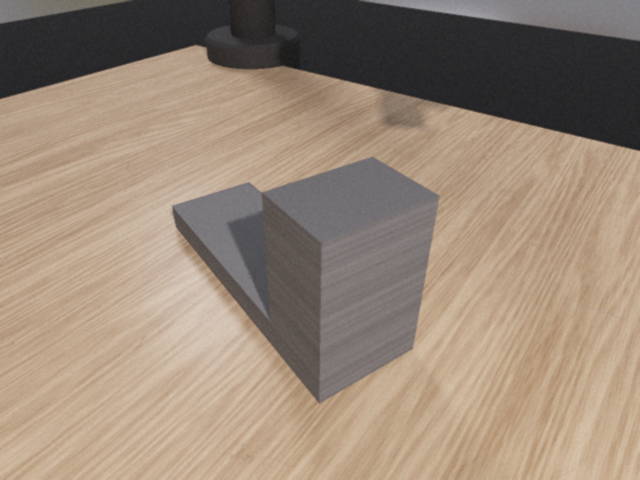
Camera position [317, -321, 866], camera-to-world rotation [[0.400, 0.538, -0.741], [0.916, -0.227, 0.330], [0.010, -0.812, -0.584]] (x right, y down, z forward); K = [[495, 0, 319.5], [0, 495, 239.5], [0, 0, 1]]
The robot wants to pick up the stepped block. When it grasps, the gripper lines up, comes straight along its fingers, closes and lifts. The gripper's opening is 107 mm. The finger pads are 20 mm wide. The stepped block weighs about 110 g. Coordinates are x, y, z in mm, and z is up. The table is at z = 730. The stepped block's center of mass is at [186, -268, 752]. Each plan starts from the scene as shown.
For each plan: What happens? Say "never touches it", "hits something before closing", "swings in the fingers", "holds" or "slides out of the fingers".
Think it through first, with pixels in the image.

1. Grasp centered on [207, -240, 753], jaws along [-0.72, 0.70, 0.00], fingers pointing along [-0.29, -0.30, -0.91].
Open fingertips: [360, 398] and [431, 204]
Their height above the table: 23 mm
Way in: clear.
The fingers overlap it by 39 mm from their tips.
They meet a corner or a slope.
That's too steep for friction to hold.
Answer: slides out of the fingers

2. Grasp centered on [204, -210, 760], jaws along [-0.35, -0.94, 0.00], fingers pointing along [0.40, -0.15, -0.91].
Open fingertips: [327, 245] and [612, 238]
Their height above the table: 30 mm
Way in: a finger hits the stepped block at [328, 242].
Answer: hits something before closing

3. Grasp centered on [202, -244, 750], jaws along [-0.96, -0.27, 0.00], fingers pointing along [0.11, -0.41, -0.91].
Open fingertips: [296, 217] and [516, 375]
Their height above the table: 20 mm
Way in: clear.
The fingers overlap it by 25 mm from their tips.
Width at the pads: 30 mm
Once gripped, the pads press on it head-on.
Weight: about 110 g
Center of mass: [307, 266]
The pads can hold that.
Answer: holds

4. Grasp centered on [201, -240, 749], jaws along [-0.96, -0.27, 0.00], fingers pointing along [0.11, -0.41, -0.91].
Open fingertips: [304, 217] and [523, 372]
Their height above the table: 19 mm
Way in: clear.
The fingers overlap it by 15 mm from their tips.
Width at the pads: 29 mm
Once gripped, the pads press on it head-on.
Weight: about 110 g
Center of mass: [307, 266]
The pads can hold that.
Answer: holds

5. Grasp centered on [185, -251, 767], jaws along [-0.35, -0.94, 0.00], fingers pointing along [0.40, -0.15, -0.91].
Open fingertips: [201, 225] and [496, 218]
Their height above the table: 37 mm
Way in: clear.
The fingers overlap it by 15 mm from their tips.
They meet a corner or a slope.
That's too steep for friction to hold.
Answer: slides out of the fingers

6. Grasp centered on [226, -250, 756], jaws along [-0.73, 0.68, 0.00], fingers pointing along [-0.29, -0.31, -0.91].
Open fingertips: [362, 473] and [433, 227]
Their height above the table: 26 mm
Way in: clear.
The fingers overlap it by 26 mm from their tips.
They meet a corner or a slope.
That's too steep for friction to hold.
Answer: slides out of the fingers
